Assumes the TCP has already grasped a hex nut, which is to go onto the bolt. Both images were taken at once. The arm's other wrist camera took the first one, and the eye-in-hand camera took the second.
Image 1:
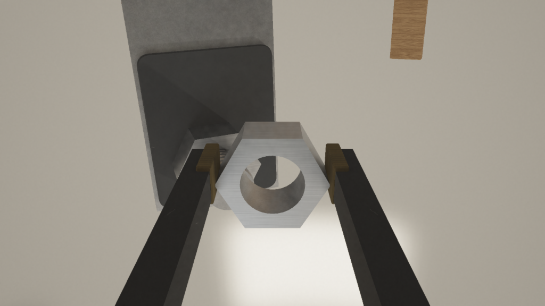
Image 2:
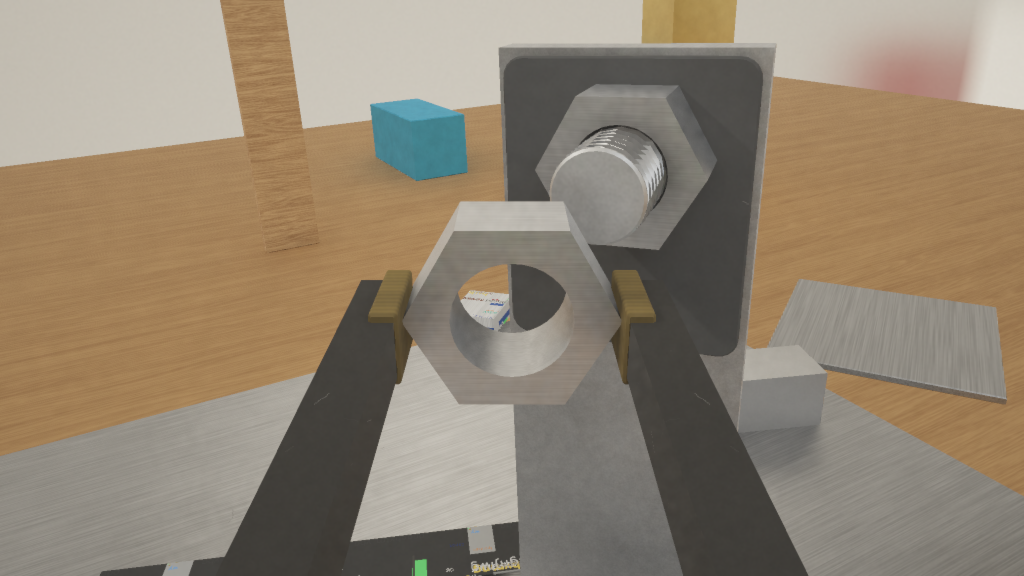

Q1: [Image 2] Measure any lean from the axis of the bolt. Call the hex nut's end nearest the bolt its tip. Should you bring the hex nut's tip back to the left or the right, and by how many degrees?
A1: The right, 20°
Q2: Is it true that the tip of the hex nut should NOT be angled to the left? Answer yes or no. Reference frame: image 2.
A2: yes
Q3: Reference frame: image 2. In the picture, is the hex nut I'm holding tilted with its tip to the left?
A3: Yes
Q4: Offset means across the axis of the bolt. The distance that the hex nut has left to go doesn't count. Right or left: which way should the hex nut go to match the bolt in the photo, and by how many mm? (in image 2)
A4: Right, 12.3 mm
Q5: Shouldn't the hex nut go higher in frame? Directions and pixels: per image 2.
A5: Yes
